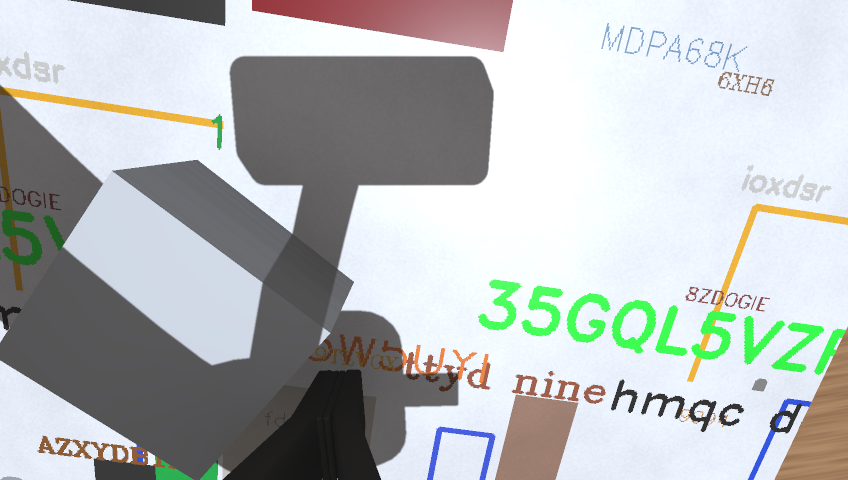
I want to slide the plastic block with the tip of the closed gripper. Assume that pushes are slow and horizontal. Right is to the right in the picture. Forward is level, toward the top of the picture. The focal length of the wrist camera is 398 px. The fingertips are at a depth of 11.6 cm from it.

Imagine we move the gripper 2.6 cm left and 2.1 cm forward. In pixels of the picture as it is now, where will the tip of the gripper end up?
[245, 334]

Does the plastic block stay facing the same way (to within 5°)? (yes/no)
yes

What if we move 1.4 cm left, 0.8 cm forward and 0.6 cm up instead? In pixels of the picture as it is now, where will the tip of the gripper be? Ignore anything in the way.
[286, 389]
